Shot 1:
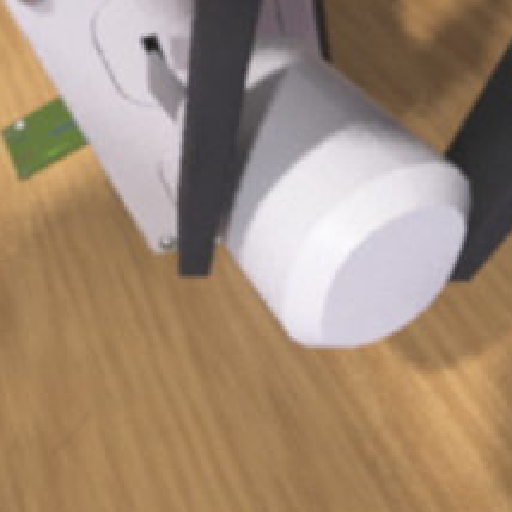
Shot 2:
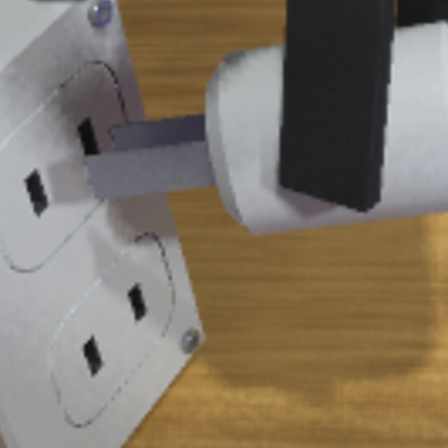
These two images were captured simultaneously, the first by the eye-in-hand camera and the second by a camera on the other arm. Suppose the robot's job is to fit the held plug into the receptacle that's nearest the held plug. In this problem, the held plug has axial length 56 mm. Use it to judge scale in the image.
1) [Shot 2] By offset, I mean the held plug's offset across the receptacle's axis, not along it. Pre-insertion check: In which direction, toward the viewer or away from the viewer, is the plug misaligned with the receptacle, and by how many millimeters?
Toward the viewer, 2.4 mm
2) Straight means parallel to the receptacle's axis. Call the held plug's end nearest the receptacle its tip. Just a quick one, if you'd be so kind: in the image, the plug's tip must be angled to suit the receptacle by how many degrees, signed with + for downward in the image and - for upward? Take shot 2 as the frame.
-24°
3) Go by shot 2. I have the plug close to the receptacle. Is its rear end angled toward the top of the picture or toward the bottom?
Top
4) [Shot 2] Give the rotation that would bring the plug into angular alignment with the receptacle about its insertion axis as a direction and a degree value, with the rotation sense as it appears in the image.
anticlockwise 20 deg
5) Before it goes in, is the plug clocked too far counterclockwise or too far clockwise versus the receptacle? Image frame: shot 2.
clockwise
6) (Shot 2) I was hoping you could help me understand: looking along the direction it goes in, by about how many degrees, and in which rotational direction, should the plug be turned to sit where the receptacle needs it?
20° counterclockwise
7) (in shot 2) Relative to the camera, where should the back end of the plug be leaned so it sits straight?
Toward the camera
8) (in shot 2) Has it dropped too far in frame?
No
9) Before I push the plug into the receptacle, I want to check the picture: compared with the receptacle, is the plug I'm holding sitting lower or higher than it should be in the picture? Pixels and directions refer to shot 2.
higher
